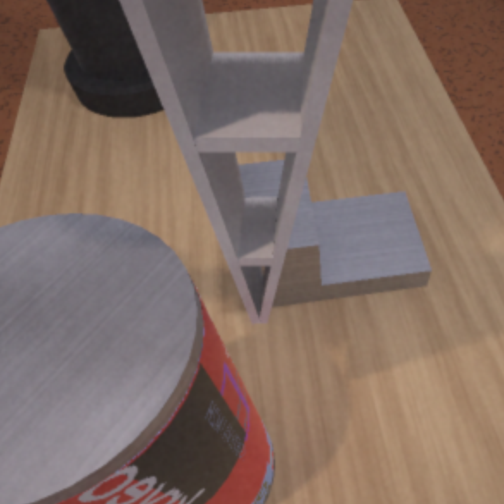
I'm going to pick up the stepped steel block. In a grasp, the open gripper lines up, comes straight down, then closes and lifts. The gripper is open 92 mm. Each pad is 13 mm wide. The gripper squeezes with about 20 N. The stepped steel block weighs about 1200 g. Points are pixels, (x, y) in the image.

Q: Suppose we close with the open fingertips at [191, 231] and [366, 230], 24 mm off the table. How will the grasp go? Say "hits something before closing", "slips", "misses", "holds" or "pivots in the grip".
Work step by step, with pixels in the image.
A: Way in: clear.
The fingers overlap it by 21 mm from their tips.
Width at the pads: 43 mm
Once gripped, the pads press on it about 10° from head-on.
Weight: about 1200 g
Center of mass: [303, 238], 15 mm horizontally from the middle of where it's gripped
The pads can hold that.
Answer: holds
